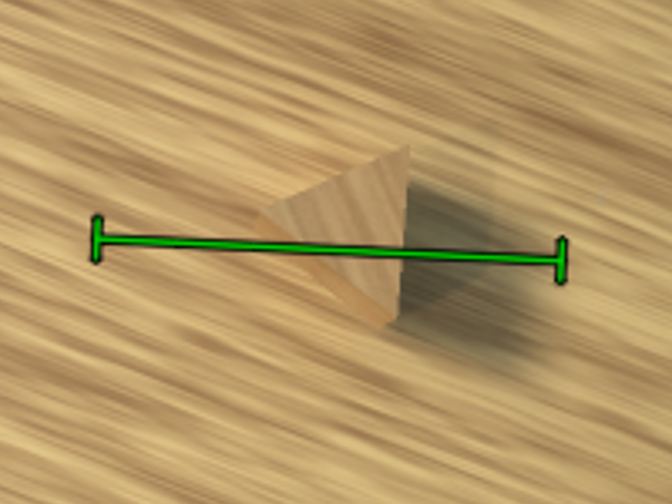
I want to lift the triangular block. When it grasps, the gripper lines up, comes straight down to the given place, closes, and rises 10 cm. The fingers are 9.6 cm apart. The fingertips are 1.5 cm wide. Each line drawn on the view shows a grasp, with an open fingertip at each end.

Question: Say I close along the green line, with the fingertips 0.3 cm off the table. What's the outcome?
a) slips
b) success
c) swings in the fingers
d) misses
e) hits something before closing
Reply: b
